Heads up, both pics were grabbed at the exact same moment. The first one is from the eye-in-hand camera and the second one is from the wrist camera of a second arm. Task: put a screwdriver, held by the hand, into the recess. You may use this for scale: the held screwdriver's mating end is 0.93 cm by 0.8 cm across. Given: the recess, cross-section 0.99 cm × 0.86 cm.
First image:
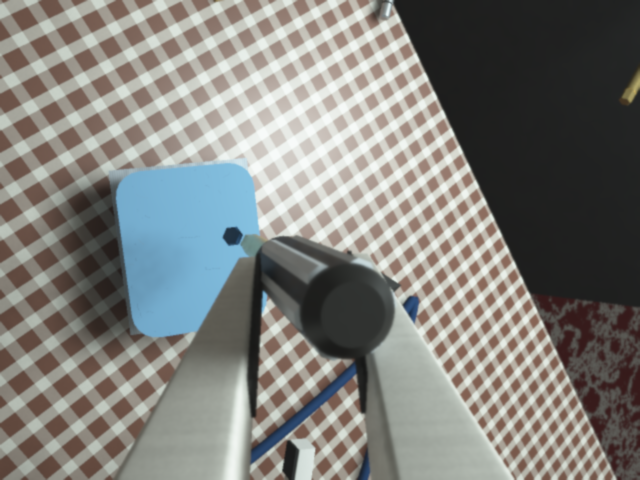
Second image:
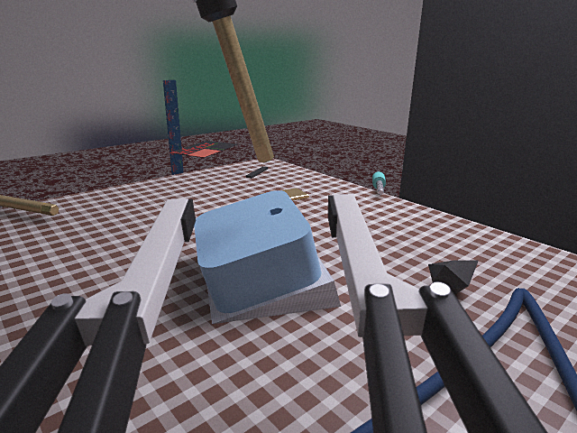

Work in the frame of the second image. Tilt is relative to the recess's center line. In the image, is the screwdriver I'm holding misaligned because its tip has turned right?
Yes
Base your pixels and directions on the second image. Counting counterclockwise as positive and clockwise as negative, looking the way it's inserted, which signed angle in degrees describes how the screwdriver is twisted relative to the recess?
-4.6°
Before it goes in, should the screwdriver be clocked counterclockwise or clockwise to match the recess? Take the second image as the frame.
counterclockwise
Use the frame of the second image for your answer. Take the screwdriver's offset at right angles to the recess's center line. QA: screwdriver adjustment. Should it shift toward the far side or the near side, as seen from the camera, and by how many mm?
Far side, 1.3 mm
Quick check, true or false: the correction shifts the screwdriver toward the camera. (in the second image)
False
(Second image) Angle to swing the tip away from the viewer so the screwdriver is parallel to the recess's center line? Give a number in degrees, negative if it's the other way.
-1.1
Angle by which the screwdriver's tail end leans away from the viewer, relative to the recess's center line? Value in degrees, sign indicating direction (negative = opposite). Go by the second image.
-1.1
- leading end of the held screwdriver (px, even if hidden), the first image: [250, 243]
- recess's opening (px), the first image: [232, 236]
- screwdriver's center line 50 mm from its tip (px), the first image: [269, 256]
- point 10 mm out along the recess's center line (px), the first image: [235, 237]
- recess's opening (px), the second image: [275, 211]
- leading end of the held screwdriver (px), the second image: [266, 160]
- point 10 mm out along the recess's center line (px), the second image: [271, 196]
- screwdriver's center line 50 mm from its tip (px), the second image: [238, 70]
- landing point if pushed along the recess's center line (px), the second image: [280, 210]
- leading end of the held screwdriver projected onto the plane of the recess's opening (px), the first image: [239, 239]
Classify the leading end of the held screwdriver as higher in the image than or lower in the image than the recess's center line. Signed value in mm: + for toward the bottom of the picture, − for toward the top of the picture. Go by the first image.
1.4
